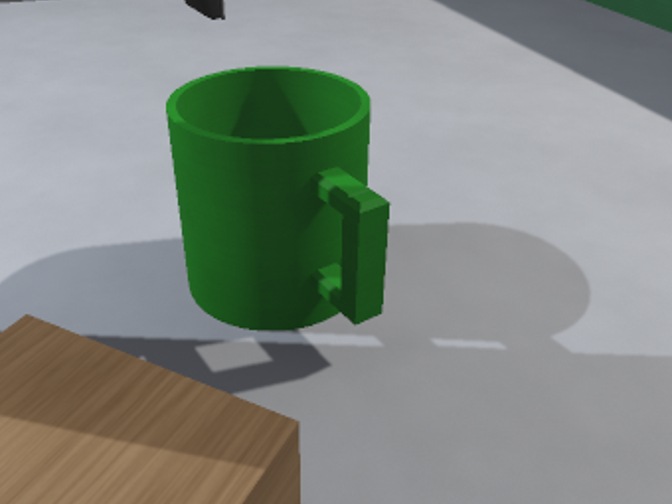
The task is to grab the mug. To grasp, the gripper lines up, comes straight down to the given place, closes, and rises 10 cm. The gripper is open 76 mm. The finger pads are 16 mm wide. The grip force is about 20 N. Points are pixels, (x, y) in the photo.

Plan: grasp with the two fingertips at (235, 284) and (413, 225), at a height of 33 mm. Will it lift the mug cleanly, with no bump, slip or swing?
Yes.
